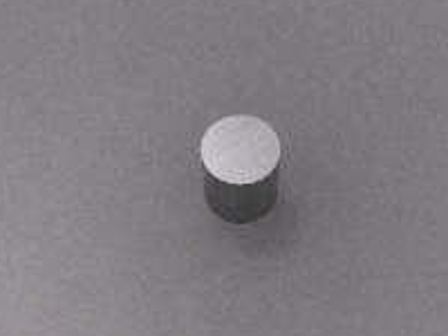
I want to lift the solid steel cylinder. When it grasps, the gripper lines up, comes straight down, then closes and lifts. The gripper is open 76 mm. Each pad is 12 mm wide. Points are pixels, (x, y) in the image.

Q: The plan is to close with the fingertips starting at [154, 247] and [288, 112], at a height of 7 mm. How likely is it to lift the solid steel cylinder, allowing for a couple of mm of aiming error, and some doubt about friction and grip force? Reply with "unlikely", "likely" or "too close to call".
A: likely
